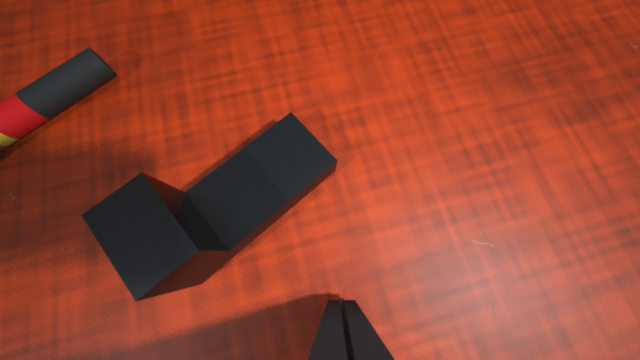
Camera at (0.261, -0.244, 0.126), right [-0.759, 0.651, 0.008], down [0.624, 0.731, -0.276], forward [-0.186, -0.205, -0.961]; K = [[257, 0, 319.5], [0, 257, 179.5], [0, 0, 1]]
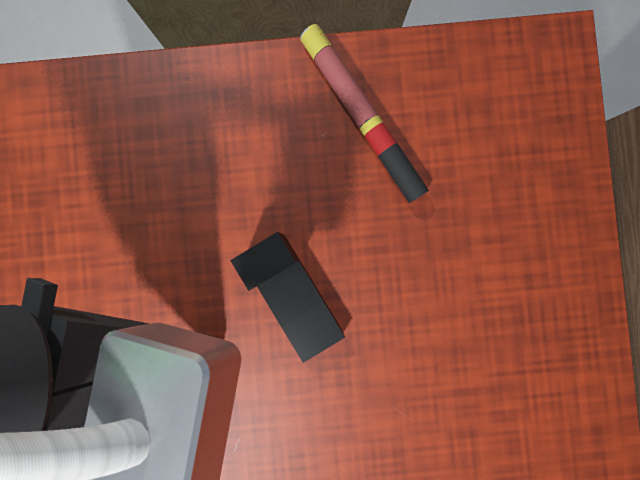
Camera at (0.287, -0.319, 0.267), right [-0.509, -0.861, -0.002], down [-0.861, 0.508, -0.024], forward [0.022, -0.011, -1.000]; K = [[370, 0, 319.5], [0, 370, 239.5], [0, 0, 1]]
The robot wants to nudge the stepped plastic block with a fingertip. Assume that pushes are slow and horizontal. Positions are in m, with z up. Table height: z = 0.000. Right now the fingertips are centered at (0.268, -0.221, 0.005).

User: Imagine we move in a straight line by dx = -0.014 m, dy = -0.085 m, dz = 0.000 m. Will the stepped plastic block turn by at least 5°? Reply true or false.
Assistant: true
